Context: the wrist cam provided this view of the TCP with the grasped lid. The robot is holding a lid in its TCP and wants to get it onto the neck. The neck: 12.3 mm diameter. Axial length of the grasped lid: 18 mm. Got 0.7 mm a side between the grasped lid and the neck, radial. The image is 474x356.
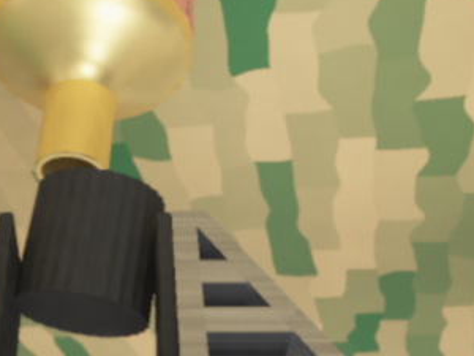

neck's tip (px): [70, 173]
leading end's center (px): [101, 197]
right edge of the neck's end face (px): [107, 177]
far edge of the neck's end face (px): [69, 192]
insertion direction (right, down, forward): [0.07, -0.77, 0.64]
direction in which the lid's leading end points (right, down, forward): [0.15, -0.82, 0.55]
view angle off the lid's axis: 65°
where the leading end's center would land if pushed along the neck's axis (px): [107, 143]
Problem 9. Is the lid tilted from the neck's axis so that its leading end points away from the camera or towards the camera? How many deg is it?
towards, 6°
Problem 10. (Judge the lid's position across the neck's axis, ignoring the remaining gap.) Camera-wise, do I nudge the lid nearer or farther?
farther
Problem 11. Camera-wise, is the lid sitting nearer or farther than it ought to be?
nearer
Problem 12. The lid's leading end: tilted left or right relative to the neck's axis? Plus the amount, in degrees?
right, 4°
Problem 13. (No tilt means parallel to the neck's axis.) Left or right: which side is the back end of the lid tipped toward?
Left
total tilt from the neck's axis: 8°
